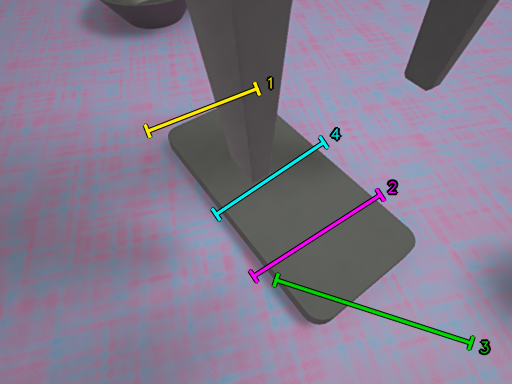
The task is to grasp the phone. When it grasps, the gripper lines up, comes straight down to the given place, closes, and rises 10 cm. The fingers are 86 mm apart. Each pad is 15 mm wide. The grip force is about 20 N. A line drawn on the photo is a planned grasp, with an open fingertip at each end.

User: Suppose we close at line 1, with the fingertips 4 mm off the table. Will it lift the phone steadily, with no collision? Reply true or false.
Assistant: false
